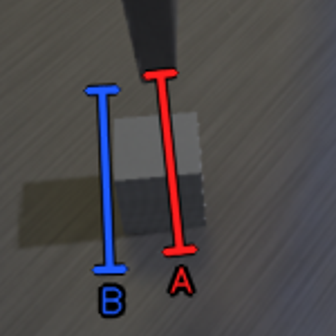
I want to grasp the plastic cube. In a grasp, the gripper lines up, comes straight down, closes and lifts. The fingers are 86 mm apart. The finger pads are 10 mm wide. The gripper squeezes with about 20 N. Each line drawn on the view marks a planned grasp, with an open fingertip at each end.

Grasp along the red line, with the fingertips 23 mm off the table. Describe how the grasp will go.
It's held firmly, and lifts cleanly.
